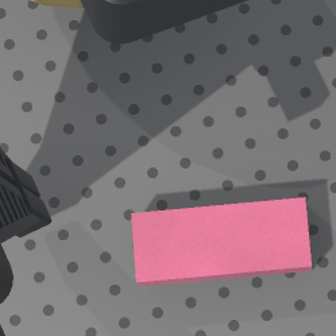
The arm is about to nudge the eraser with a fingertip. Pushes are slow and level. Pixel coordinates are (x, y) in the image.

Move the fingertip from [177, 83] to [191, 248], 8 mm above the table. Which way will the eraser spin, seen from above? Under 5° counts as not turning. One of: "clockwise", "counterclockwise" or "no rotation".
counterclockwise

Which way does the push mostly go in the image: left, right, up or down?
down
